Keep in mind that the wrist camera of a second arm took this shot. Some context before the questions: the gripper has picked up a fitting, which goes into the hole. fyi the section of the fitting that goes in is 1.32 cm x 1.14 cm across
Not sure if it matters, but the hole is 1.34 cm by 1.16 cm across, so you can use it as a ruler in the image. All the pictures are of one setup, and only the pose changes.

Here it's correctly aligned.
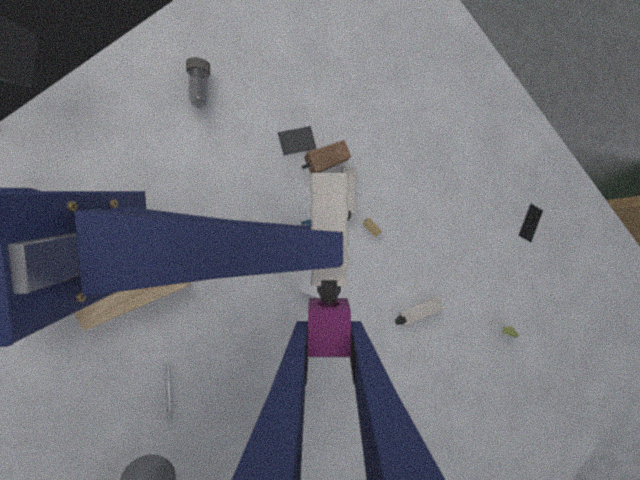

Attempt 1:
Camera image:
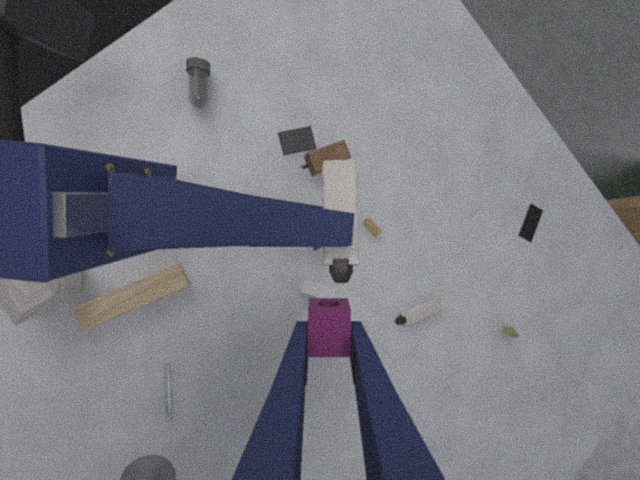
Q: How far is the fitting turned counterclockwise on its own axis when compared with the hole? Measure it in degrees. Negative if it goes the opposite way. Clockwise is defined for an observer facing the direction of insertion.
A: -5
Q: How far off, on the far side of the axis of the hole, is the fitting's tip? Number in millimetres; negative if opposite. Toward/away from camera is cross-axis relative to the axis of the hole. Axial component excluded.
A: 0.7
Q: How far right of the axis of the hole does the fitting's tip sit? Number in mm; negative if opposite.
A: 6.6
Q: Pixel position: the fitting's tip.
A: (341, 283)
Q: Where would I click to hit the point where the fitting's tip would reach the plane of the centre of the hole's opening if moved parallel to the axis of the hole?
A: (341, 303)

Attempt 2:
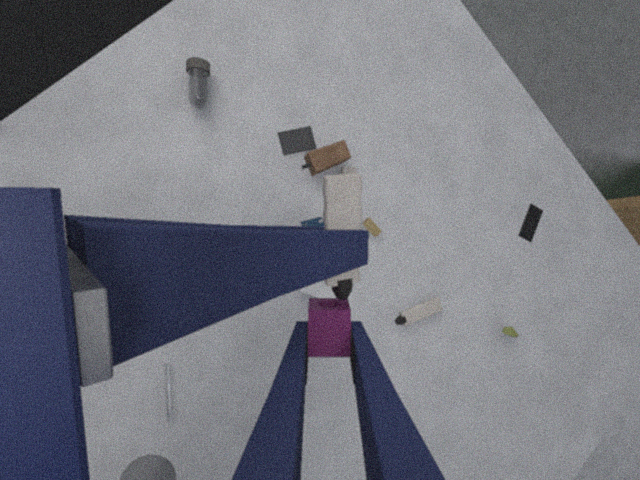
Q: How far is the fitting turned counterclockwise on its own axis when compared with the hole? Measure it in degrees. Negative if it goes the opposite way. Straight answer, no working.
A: 18
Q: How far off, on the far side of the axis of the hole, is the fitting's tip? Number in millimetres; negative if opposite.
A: 8.4
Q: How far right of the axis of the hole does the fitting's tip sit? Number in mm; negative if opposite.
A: 7.4
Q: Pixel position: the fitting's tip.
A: (342, 296)
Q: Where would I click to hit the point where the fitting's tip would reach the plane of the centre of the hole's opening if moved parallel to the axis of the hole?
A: (342, 299)

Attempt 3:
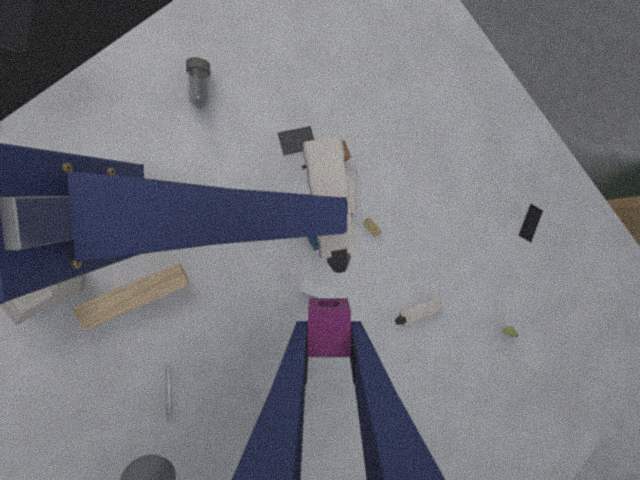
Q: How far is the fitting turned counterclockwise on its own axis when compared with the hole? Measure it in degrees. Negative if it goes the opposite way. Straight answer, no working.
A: 10
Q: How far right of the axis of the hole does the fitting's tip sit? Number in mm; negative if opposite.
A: 6.2
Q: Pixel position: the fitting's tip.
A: (340, 271)
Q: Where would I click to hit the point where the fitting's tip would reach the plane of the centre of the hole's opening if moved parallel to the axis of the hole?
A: (340, 303)

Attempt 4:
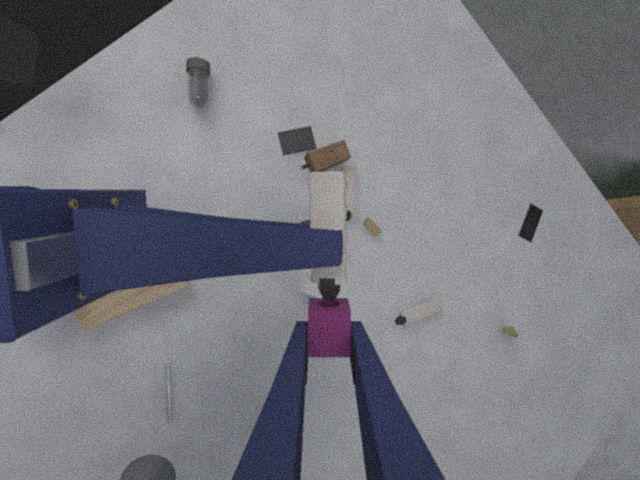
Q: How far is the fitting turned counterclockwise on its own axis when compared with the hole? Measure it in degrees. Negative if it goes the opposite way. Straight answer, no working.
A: -18
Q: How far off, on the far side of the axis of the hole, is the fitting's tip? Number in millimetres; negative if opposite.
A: 2.0
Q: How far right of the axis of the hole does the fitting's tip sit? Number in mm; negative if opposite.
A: 0.1
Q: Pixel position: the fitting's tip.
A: (329, 299)
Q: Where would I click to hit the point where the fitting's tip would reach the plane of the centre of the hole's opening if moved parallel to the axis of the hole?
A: (329, 302)

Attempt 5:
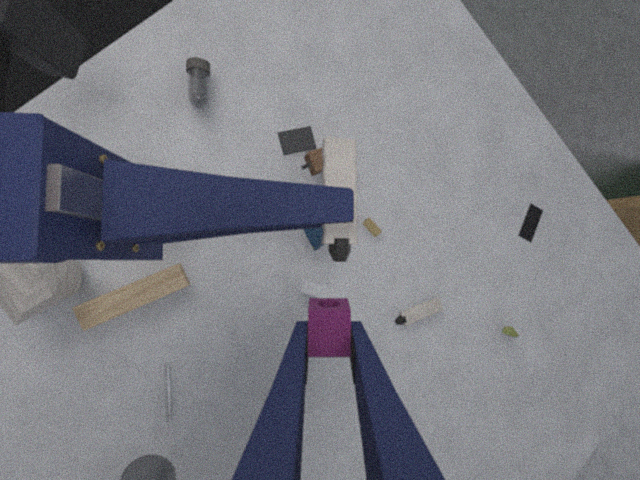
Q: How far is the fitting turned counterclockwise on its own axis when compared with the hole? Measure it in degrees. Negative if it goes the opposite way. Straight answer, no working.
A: 14
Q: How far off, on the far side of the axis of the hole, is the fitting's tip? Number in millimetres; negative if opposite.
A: 7.0
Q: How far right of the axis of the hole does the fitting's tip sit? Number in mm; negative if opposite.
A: 5.8
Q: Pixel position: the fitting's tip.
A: (339, 261)
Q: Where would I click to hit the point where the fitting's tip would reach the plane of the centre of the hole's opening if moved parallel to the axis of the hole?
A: (339, 299)

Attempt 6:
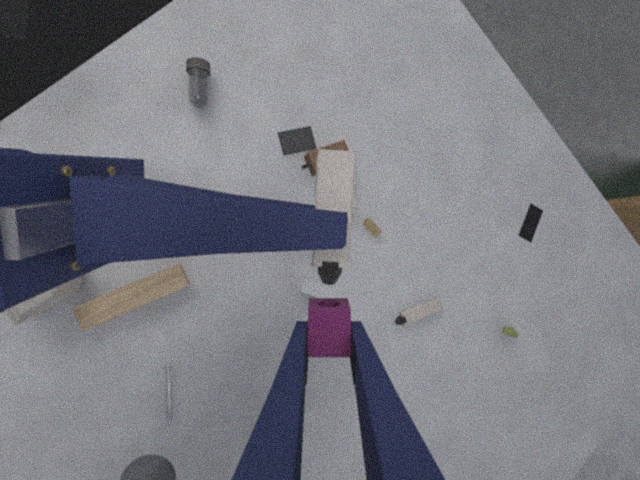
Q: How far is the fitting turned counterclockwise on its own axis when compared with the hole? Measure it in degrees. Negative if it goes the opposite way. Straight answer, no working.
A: 0
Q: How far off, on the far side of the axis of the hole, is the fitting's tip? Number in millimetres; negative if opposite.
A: -1.8
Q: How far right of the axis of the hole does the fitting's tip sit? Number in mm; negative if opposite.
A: 0.0
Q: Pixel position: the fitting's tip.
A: (328, 282)
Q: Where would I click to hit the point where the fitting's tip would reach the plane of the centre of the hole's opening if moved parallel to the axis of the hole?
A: (328, 304)

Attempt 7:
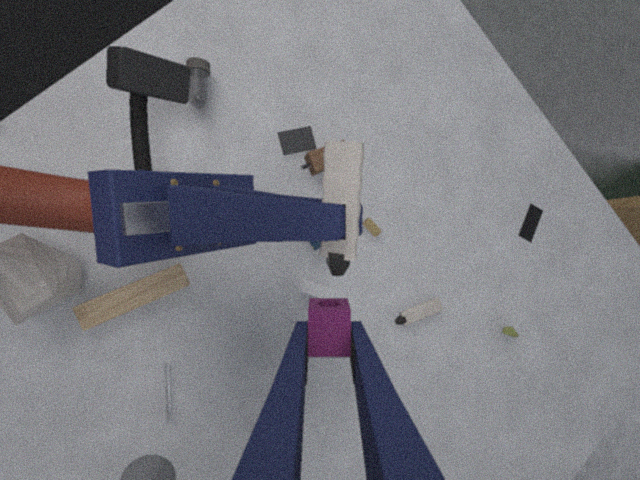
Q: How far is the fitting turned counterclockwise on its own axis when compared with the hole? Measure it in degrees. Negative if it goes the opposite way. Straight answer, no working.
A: -20
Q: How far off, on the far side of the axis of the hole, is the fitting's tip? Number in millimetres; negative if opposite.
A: -0.3
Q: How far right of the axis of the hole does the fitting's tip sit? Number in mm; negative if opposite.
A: 4.3
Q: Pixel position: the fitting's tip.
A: (337, 274)
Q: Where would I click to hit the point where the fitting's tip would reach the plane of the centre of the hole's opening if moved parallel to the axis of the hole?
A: (336, 304)
